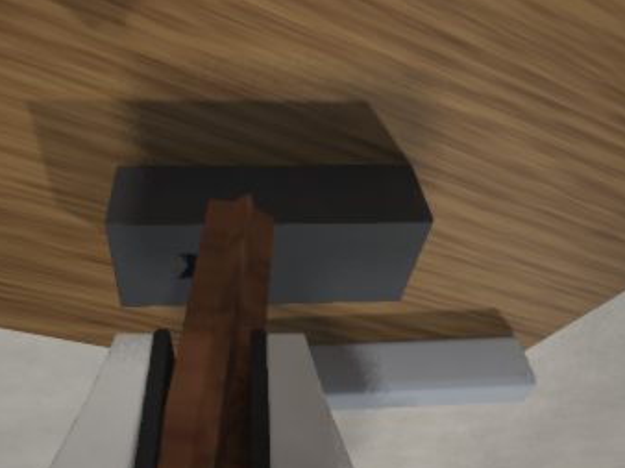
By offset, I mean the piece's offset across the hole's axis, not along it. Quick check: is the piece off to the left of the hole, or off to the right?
It's off to the right.
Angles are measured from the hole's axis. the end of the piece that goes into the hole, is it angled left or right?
right
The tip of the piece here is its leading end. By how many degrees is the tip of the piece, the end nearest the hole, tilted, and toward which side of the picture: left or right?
9° to the right
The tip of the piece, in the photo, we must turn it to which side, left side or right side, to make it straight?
left
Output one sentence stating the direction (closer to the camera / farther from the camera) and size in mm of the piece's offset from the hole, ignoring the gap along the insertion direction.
The piece is 28 mm closer to the camera.
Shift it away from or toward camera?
Away
